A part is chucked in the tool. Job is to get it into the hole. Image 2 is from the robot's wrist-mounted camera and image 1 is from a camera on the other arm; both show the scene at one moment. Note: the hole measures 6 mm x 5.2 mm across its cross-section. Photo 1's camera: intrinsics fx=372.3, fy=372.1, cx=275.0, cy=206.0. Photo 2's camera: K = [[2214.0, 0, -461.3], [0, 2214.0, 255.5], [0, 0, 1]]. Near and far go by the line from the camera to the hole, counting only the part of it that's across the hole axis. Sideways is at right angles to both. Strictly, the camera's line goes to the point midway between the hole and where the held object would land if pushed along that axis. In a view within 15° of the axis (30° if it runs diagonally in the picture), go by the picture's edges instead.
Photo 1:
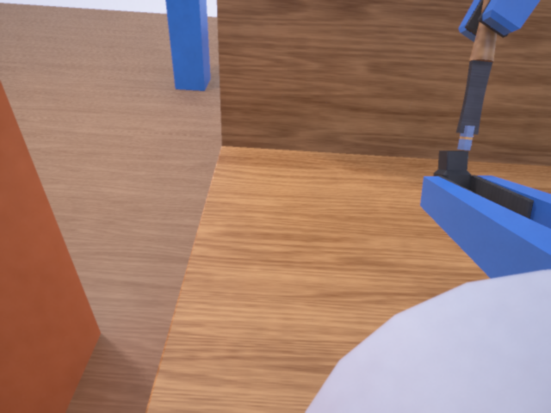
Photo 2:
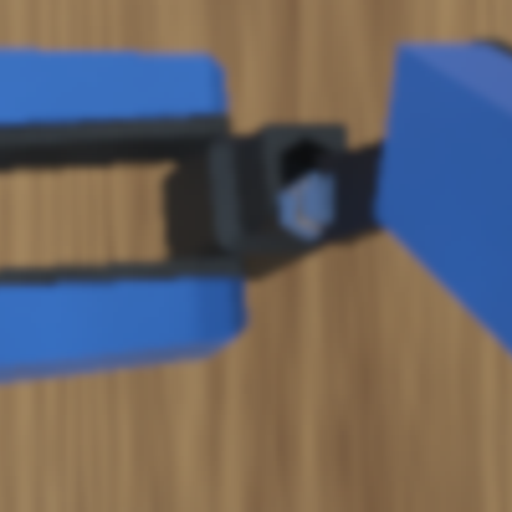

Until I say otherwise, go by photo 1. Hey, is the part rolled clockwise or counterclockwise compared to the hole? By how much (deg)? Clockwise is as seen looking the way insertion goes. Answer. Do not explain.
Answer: 0 deg
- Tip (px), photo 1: x=463, y=149
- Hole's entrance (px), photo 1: x=453, y=150
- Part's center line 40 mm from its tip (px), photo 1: x=485, y=41
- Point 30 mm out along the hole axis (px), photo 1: x=459, y=71
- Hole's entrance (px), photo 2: x=308, y=169
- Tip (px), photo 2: x=305, y=209
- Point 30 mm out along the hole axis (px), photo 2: x=467, y=74
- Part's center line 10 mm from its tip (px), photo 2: x=349, y=195
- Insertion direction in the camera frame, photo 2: [-0.05, 0.20, 0.98]
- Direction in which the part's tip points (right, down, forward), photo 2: [-0.02, 0.09, 1.00]
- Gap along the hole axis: 0.4 mm
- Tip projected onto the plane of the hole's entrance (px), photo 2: x=303, y=210
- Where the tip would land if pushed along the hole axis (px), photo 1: x=463, y=150

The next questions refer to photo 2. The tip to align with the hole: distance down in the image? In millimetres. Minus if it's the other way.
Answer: -2.8

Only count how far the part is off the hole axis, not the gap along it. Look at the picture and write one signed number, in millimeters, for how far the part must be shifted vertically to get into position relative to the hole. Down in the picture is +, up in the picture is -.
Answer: -2.8 mm

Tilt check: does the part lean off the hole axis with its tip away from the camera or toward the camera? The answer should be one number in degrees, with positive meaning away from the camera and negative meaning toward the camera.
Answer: 5
